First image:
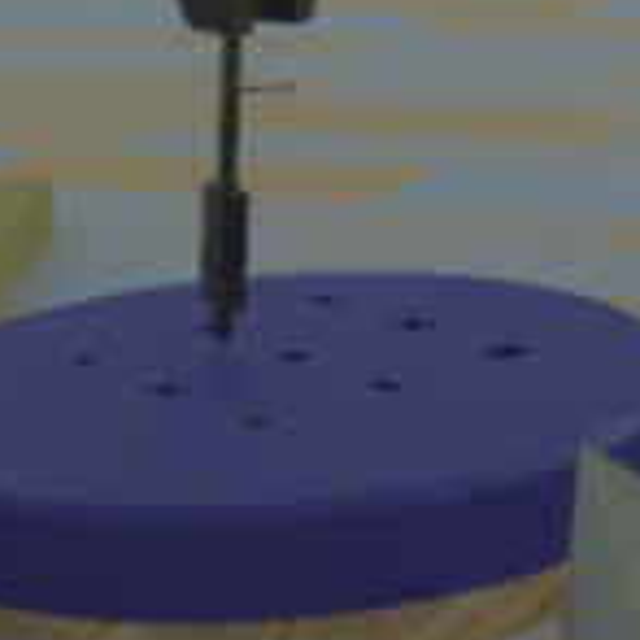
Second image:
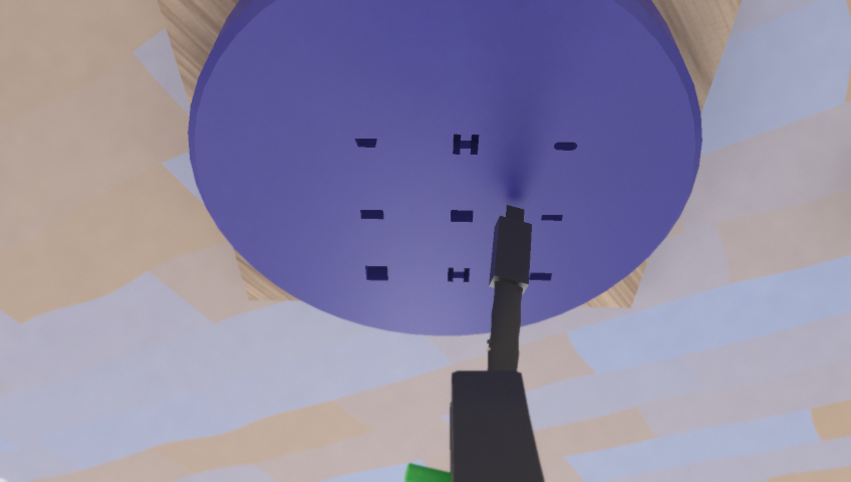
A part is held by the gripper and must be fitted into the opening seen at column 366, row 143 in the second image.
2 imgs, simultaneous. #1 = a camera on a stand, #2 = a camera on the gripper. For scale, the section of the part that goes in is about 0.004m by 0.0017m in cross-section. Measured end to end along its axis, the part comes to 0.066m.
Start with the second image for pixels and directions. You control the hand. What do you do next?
Tilt the part's rear end 7° to the right and 2° toward the viewer, pivoting on its tip. Twist it 13° anticlockwise, as seen from its rear end. Shift the part 30.7 mm to the left and 16.4 mm toward the viewer. Then push it straight in.
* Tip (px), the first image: [221, 336]
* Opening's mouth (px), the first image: [257, 421]
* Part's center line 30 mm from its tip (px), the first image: [228, 119]
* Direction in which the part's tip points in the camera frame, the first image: [-0.06, 0.96, 0.27]
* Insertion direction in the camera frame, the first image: [0.05, 0.97, 0.22]
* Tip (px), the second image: [514, 209]
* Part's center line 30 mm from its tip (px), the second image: [505, 325]
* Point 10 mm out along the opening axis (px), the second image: [361, 175]
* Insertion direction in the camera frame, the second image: [0.03, -0.72, 0.69]
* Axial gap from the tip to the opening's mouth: 1.4 mm
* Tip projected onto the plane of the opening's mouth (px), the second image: [513, 204]
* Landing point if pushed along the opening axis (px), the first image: [222, 347]
